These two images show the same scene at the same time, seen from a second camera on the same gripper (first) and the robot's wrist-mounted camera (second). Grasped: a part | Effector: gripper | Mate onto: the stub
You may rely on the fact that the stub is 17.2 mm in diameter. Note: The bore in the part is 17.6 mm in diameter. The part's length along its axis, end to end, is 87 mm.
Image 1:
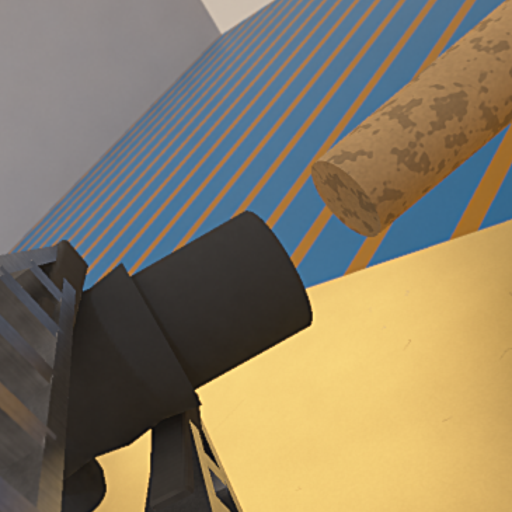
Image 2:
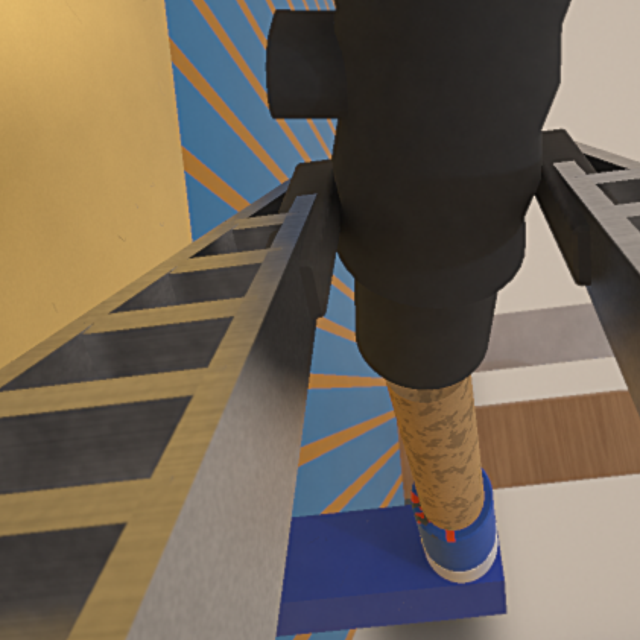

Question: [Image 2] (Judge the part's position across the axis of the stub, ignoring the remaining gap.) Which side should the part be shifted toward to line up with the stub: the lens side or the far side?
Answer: the far side
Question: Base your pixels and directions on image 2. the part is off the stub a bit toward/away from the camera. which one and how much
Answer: toward, 5.3 mm
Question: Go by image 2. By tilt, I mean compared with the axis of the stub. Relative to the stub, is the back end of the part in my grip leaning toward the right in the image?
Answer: Yes
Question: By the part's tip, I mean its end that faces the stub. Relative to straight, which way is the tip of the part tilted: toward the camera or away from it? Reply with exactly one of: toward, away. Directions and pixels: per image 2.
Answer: toward
